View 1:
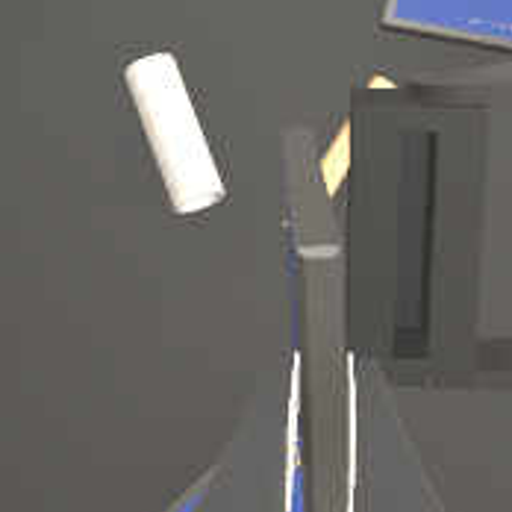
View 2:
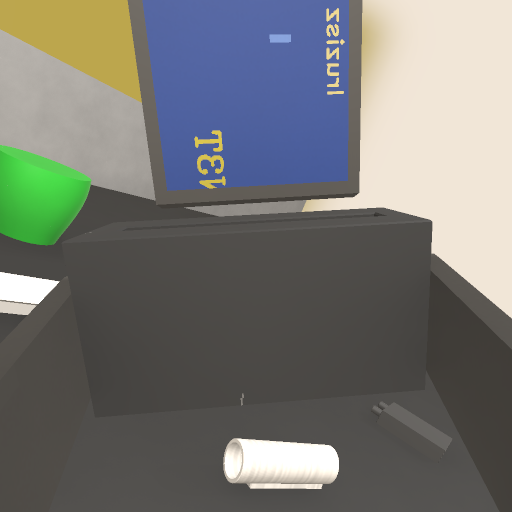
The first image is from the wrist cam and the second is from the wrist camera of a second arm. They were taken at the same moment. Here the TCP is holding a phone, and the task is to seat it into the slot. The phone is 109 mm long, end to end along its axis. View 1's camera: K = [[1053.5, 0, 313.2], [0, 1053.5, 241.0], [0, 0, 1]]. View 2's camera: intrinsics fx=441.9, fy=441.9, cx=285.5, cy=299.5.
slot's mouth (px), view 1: [414, 250]
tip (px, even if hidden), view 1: [301, 241]
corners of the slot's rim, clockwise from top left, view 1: [401, 132], [437, 133], [426, 361], [392, 360]
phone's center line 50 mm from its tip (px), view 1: [309, 306]
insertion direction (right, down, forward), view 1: [0.02, -0.27, 0.96]
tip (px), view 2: [259, 201]
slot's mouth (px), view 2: [253, 221]
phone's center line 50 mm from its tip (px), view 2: [247, 4]
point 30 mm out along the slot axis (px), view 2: [243, 81]
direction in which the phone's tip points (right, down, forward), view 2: [0.04, 0.94, 0.34]
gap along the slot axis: 2.5 mm
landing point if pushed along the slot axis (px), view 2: [260, 210]
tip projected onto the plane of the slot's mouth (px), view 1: [301, 238]
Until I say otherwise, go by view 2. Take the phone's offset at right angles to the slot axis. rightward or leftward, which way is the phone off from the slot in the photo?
rightward
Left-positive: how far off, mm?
-2.1 mm
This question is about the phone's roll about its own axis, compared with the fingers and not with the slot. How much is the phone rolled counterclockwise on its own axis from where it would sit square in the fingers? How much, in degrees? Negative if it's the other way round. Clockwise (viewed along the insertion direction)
4
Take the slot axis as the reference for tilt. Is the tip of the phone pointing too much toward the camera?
No
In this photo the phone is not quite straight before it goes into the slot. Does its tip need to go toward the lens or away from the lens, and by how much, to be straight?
Toward the lens, 4°
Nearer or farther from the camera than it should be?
farther
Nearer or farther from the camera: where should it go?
nearer
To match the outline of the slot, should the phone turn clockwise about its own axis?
yes
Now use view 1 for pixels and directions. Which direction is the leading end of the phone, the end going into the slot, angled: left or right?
left
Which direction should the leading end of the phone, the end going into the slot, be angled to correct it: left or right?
right
